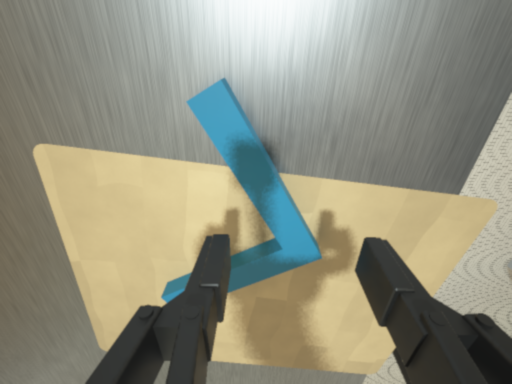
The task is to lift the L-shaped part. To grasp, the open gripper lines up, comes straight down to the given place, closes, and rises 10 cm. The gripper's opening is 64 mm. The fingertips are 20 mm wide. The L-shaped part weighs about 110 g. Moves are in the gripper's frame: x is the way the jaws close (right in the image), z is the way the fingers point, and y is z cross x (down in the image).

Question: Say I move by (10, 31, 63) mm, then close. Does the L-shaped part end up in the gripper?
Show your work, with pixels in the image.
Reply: Open fingertips: (253, 225) and (334, 227)
Their height above the table: 12 mm
Way in: clear.
The fingers overlap it by 6 mm from their tips.
Width at the pads: 38 mm
Once gripped, the pads press on it head-on.
Weight: about 110 g
Center of mass: (245, 232), 37 mm horizontally from the middle of where it's gripped
The pads can hold that.
Answer: Yes

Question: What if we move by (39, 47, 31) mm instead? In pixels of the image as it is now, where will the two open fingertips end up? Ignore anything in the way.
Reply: (292, 272) and (383, 274)

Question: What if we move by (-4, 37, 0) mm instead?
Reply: (226, 300) and (337, 303)

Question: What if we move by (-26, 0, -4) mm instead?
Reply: (176, 256) and (308, 259)

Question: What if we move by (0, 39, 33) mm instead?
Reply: (238, 260) and (329, 262)
